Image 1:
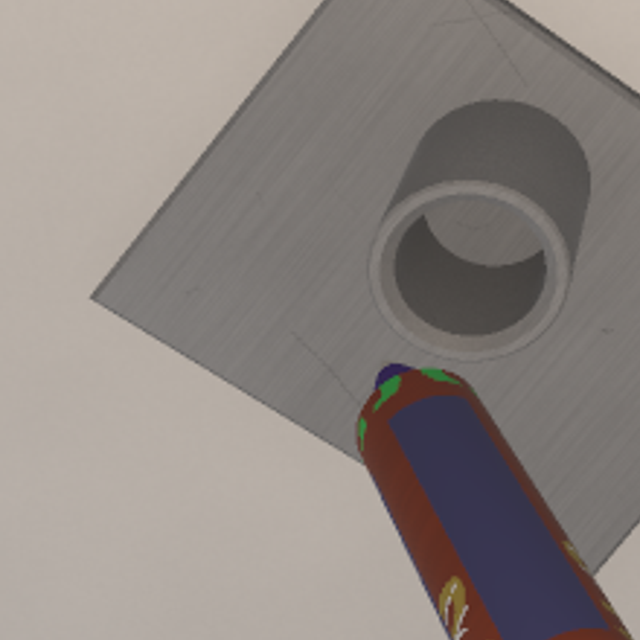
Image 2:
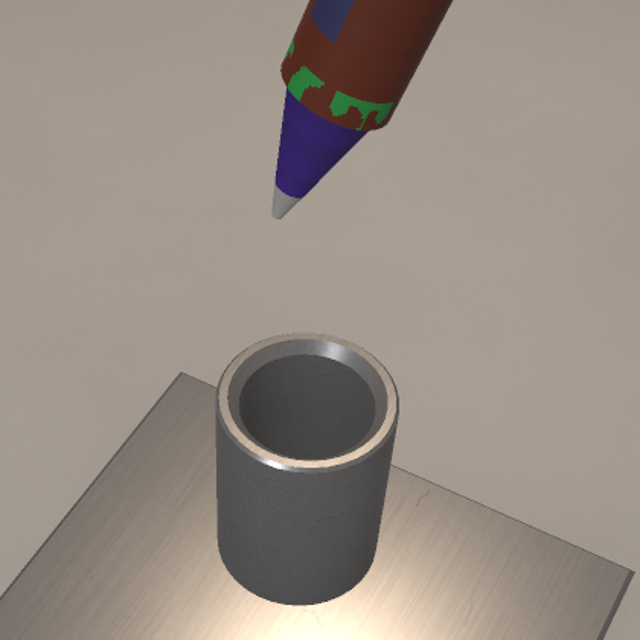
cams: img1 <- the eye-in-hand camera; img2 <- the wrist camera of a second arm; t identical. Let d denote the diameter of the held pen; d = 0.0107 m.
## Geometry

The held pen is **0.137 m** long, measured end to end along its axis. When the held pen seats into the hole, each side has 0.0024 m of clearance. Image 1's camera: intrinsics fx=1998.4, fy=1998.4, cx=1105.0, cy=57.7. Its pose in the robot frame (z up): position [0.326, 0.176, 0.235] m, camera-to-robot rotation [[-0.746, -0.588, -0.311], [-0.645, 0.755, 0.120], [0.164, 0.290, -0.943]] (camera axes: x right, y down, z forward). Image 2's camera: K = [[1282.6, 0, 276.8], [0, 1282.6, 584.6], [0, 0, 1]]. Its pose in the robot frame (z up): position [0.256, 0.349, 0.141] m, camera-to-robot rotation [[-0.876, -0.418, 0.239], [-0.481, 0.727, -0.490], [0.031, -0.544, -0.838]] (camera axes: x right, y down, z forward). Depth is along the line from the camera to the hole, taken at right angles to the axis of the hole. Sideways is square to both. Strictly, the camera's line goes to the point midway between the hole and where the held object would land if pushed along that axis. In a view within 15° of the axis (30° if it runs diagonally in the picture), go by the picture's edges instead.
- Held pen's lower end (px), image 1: (386, 365)
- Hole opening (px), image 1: (469, 273)
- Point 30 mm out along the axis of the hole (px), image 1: (424, 402)
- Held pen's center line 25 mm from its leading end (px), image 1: (449, 478)
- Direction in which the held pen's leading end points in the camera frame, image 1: [-0.51, -0.25, 0.83]
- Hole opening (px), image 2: (307, 397)
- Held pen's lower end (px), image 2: (276, 215)
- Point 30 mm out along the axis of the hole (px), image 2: (324, 182)
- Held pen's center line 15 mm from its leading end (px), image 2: (340, 82)
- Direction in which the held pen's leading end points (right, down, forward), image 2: [-0.38, 0.57, 0.73]
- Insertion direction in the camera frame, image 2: [-0.03, 0.54, 0.84]
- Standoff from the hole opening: 25.2 mm
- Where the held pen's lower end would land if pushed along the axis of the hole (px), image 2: (269, 391)
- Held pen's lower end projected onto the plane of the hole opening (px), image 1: (428, 260)
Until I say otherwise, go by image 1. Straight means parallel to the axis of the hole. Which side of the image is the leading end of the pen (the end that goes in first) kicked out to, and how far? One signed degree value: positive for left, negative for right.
19°
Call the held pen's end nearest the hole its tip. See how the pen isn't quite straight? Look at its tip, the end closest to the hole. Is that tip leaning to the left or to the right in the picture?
Left
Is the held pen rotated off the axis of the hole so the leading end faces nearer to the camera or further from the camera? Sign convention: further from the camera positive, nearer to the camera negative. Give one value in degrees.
9
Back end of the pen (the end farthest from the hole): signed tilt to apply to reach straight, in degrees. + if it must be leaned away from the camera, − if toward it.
9°
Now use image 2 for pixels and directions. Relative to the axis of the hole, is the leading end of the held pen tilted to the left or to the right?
Left
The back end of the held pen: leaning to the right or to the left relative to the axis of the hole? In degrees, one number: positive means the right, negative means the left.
20
